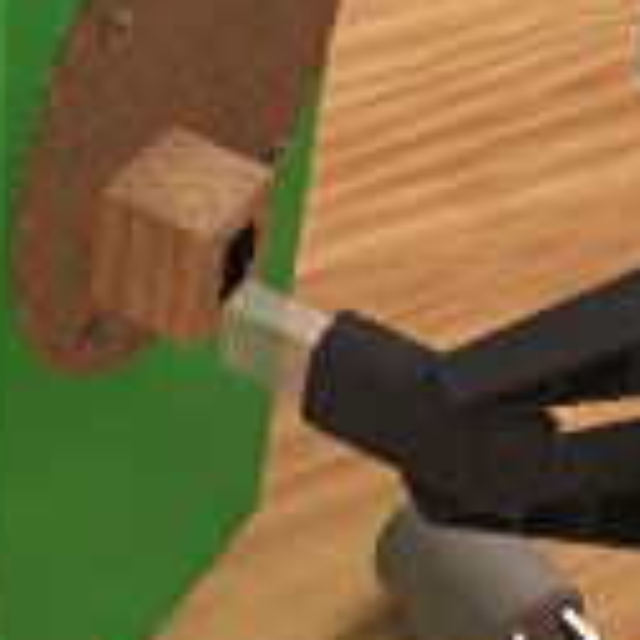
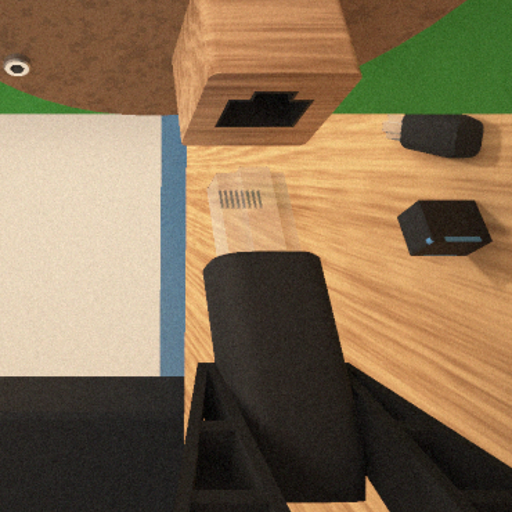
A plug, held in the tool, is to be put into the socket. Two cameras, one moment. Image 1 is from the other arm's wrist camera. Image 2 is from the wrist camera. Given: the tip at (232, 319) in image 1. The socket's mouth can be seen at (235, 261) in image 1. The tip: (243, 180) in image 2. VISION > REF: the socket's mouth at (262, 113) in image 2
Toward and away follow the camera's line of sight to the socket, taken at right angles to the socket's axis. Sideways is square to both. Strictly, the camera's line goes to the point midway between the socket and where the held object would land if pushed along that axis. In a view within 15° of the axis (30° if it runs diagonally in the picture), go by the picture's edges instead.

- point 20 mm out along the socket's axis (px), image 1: (352, 316)
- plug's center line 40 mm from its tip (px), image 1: (483, 443)
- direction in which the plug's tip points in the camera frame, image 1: [-0.83, -0.37, 0.42]
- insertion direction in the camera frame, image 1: [-0.83, -0.36, 0.43]
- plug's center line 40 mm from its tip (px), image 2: (290, 431)
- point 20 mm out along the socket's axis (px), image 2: (285, 230)
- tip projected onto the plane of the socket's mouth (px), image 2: (238, 148)
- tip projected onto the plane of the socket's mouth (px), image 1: (195, 301)
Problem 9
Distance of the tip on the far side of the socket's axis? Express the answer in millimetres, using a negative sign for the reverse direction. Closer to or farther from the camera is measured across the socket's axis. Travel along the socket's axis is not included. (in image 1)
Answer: -8.6
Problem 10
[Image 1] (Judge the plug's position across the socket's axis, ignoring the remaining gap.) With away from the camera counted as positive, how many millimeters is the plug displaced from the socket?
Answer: -8.6 mm
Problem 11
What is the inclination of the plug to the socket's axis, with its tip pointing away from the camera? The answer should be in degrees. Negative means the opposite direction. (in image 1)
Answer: -1
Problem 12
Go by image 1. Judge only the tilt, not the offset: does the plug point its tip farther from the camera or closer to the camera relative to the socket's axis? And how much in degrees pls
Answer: closer, 1 degree
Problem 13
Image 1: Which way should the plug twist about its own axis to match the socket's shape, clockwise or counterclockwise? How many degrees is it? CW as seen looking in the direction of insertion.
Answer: 0 degrees
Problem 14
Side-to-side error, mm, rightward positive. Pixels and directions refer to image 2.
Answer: -4.8 mm
